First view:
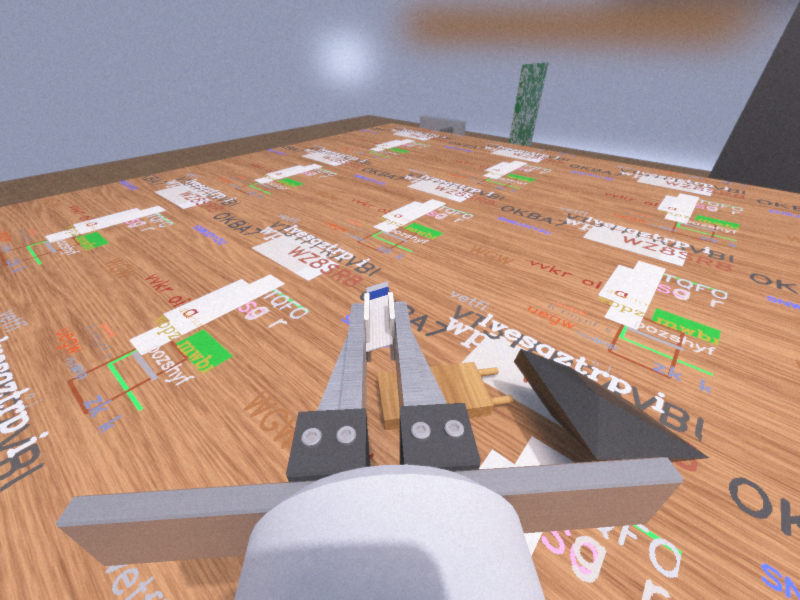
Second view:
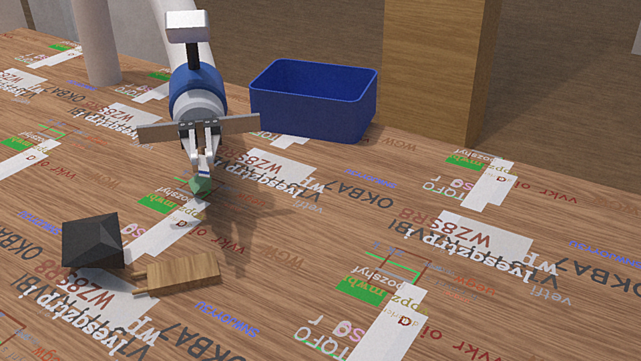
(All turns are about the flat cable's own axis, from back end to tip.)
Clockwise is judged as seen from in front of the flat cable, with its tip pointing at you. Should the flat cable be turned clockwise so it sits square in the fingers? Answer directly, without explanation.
No

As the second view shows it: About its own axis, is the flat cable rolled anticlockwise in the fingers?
No

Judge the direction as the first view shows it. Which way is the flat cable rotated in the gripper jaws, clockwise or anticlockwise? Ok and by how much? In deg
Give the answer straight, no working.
18.3° anticlockwise
